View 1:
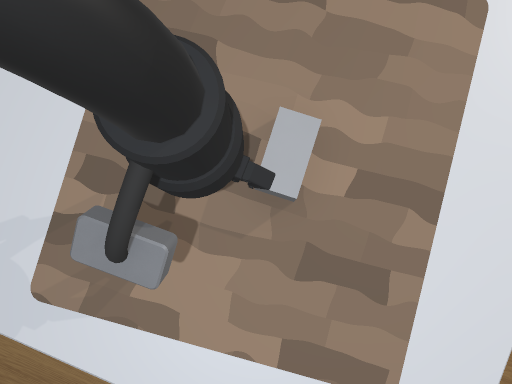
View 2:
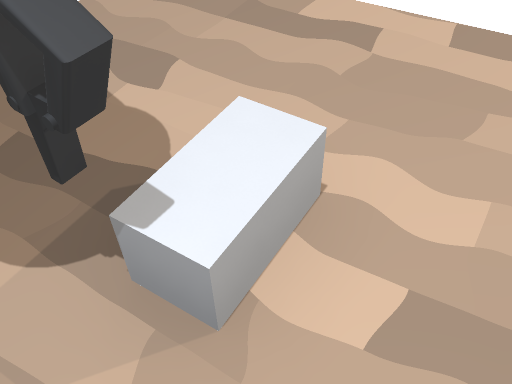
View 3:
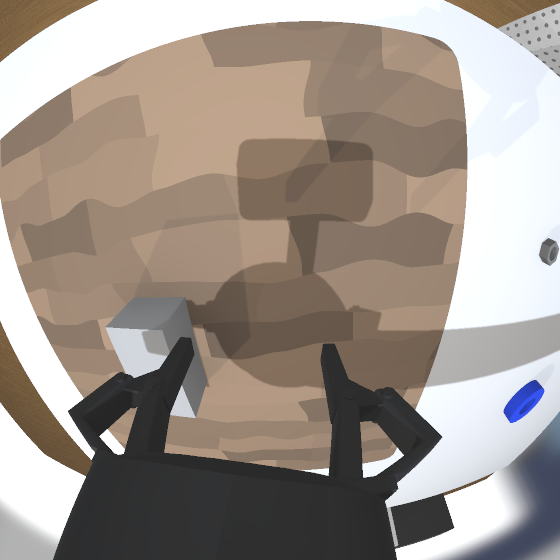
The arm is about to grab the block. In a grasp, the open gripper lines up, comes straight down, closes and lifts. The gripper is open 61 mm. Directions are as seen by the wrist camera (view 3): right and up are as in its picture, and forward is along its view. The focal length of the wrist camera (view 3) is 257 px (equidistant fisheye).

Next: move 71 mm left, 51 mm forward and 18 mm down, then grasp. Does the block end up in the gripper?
Yes

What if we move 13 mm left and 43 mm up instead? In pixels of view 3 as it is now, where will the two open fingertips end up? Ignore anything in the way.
[166, 256] and [294, 259]

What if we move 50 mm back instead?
[141, 385] and [348, 400]

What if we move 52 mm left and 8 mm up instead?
[105, 324] and [209, 335]
